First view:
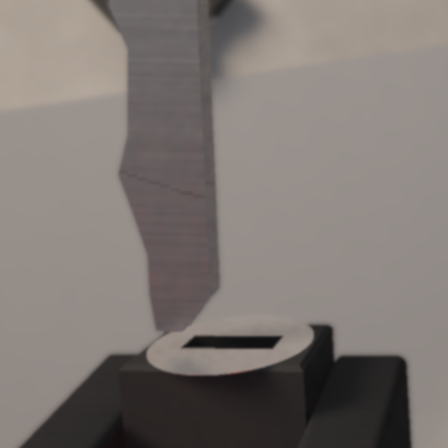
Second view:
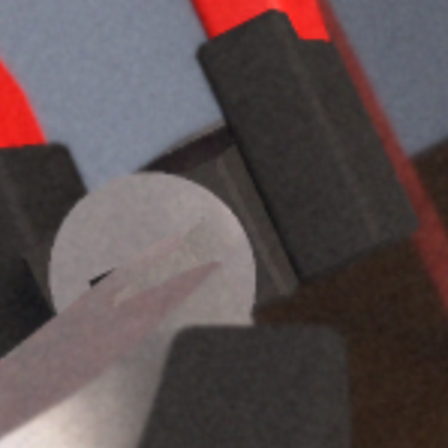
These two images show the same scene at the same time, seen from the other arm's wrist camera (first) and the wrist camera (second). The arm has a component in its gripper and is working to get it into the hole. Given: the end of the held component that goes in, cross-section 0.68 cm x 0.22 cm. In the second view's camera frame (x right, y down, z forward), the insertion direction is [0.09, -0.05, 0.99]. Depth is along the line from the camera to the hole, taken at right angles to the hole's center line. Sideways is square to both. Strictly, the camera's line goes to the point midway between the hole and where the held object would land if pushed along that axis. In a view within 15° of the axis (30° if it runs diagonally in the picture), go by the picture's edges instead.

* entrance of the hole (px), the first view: (232, 342)
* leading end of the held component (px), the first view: (174, 326)
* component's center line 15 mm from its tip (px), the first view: (164, 138)
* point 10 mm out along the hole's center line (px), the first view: (224, 221)
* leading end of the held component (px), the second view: (200, 239)
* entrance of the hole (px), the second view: (152, 276)
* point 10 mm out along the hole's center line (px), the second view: (109, 318)
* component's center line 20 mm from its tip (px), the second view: (99, 326)
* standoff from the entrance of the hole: 1.7 mm
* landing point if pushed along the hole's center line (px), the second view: (206, 233)
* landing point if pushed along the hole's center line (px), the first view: (176, 346)
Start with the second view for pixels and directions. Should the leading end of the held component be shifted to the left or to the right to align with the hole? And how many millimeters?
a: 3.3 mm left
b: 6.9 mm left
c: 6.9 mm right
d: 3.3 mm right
a
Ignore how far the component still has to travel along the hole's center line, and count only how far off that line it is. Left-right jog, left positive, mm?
3.3 mm
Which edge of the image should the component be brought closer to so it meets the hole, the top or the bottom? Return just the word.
bottom
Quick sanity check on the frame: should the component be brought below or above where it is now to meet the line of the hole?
Below
